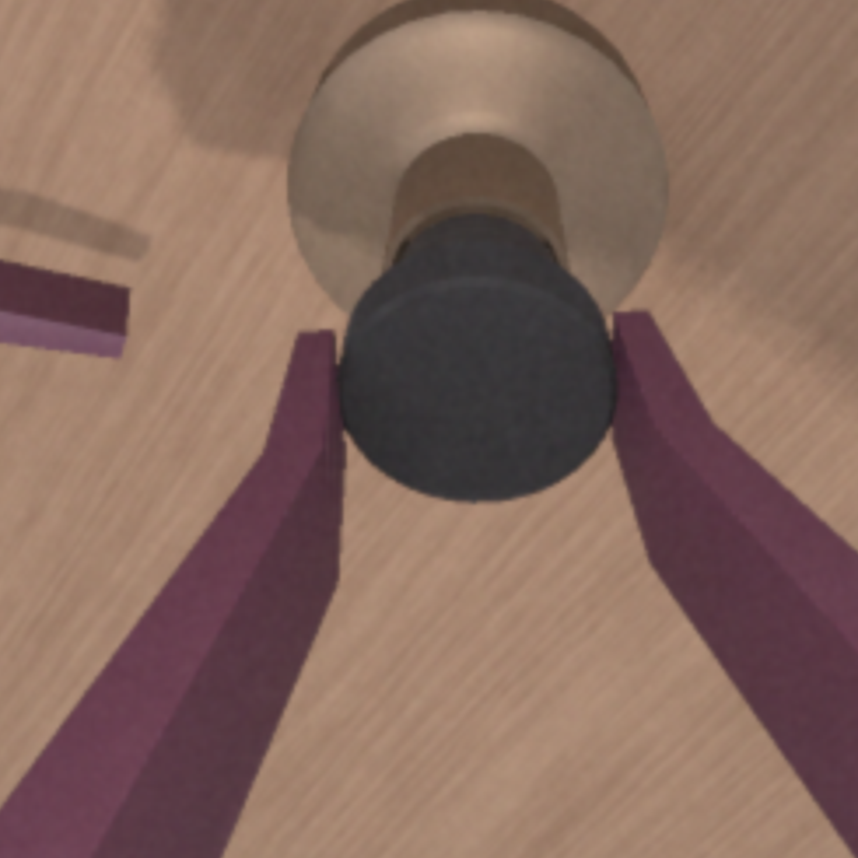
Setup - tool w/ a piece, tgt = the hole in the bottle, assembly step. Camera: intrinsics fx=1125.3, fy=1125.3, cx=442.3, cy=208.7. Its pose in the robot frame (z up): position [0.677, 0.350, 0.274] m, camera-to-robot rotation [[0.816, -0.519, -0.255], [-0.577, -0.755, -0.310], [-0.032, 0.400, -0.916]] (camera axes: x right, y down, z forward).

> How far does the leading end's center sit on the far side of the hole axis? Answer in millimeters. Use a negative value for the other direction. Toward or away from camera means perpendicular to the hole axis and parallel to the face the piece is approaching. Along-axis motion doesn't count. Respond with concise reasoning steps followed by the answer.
Leading end at [476, 284], hole at [475, 283]
Gap along the axis ≈ 5.0 mm
Pushed straight in, it lands at [476, 271]
Its miss has a component of 12.5 px nearer to the camera
Scale that way ≈ 5.34 px/mm
Offset = 12.5 / 5.34 = 2.3 mm
Final answer: -2.3
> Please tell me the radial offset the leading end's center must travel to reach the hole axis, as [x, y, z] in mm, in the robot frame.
[-1.5, -1.8, 0.0]
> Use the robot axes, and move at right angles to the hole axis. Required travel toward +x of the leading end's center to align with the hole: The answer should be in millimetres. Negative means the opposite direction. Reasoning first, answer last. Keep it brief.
Move to the right ≈ -0.2 mm, along [0.82, -0.58, 0.00]
Move further from the camera ≈ 2.3 mm, along [-0.58, -0.82, 0.00]
x: -0.2 × 0.82 + 2.3 × -0.58 = -1.5 mm
Final answer: -1.5
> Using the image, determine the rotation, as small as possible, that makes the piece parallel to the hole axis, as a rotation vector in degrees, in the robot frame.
[-4, 2, 0]
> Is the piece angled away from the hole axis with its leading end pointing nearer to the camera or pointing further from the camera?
nearer
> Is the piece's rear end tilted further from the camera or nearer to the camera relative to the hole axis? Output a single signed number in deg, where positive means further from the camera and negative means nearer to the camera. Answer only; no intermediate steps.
5
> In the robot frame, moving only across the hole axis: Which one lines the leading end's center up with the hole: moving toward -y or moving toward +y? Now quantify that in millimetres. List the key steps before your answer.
Move to the right ≈ -0.2 mm, along [0.82, -0.58, 0.00]
Move further from the camera ≈ 2.3 mm, along [-0.58, -0.82, 0.00]
y: -0.2 × -0.58 + 2.3 × -0.82 = -1.8 mm
Final answer: 1.8 mm -y
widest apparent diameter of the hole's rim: 172 px
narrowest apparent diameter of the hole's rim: 152 px
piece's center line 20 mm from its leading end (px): [476, 357]
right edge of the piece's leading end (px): [557, 285]
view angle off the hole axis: 27°
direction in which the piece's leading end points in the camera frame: [0.03, -0.47, 0.88]
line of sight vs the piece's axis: 32°
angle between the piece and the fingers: 6°
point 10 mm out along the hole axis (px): [475, 312]
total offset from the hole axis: 2.4 mm
